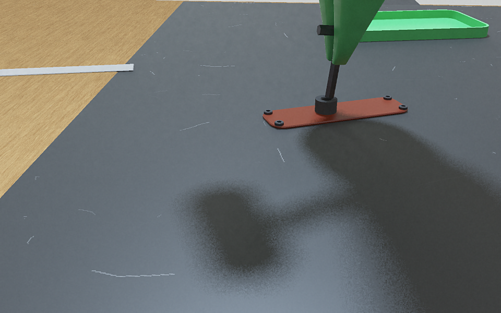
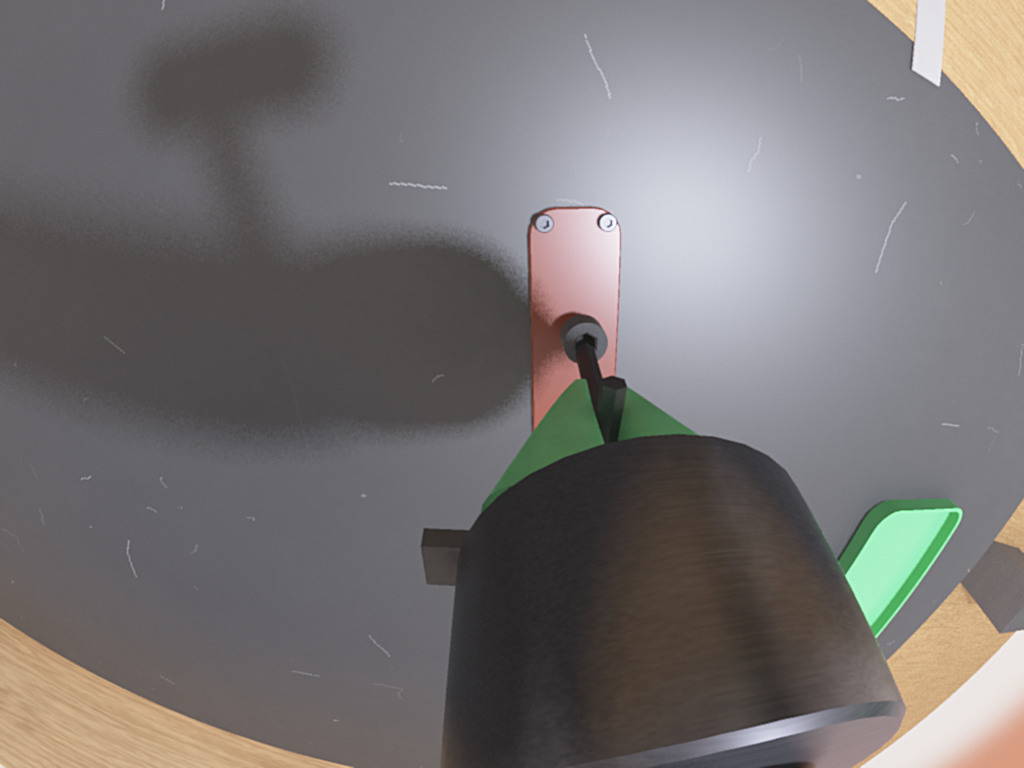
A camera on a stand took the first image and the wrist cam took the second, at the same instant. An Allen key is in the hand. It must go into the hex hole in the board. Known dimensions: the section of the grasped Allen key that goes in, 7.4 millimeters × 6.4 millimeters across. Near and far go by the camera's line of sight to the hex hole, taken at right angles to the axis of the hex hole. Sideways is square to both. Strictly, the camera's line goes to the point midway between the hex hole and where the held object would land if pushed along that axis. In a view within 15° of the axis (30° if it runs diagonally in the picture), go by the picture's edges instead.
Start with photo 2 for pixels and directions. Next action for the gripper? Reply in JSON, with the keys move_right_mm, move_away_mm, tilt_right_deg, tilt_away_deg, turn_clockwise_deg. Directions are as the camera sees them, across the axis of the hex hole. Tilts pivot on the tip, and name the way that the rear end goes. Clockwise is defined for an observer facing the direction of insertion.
{"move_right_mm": 1.5, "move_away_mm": -1.6, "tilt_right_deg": 5, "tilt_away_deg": -4, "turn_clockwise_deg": -3}
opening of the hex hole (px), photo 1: (326, 98)
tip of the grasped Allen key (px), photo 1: (329, 96)
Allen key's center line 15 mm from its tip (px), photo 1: (332, 78)
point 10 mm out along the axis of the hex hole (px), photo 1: (327, 86)
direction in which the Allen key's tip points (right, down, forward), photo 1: [-0.11, 0.89, 0.44]
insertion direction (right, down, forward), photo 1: [0.00, 0.90, 0.43]
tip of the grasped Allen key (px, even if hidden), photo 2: (584, 351)
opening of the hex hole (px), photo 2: (585, 344)
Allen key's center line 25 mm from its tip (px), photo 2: (593, 387)
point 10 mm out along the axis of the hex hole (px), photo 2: (591, 354)
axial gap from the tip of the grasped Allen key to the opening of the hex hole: 1.4 mm
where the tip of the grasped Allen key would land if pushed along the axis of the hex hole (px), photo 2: (583, 349)
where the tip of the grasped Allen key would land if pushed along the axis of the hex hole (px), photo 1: (329, 98)
